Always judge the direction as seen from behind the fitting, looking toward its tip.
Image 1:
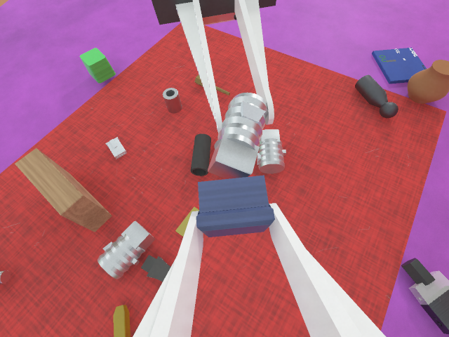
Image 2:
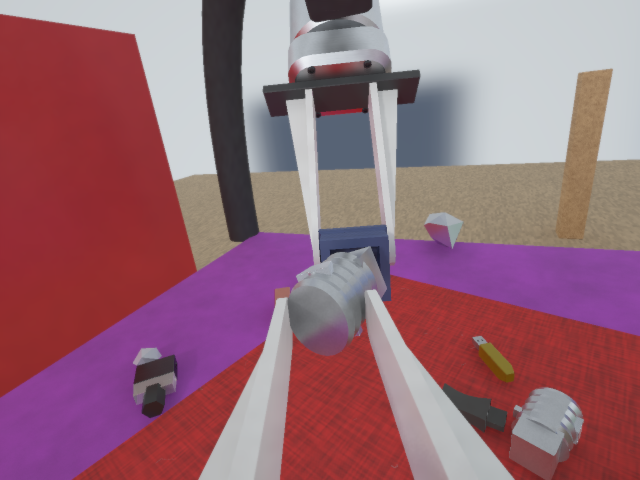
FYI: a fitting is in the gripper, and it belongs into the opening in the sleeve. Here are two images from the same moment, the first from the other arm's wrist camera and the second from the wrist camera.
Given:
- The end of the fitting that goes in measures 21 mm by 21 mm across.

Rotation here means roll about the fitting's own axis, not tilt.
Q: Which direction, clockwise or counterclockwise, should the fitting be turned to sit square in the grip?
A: Clockwise
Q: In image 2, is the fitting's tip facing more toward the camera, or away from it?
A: Away
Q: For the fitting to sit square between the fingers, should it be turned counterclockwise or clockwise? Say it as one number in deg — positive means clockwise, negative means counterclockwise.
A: 19
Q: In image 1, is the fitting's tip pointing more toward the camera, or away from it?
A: Toward
